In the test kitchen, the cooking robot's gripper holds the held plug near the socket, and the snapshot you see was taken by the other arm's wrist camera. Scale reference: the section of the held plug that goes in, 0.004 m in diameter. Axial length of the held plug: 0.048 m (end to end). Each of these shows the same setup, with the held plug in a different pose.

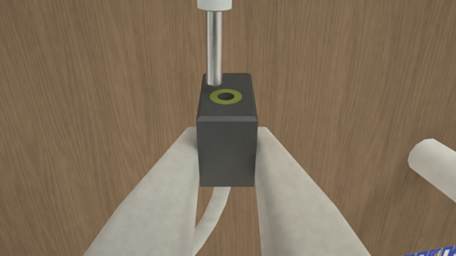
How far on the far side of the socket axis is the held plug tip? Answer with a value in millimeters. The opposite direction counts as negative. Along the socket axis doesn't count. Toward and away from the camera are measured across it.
2
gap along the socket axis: 3 mm

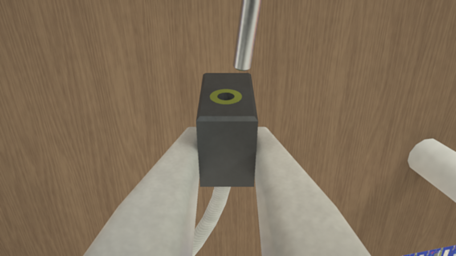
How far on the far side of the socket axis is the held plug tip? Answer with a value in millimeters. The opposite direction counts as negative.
-4
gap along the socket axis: 9 mm

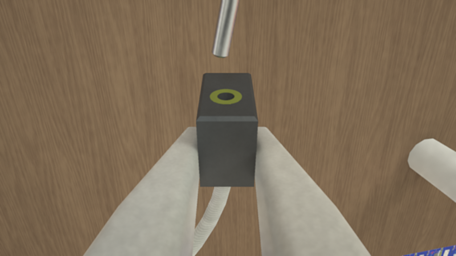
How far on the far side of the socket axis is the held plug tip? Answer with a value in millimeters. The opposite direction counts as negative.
0
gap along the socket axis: 11 mm
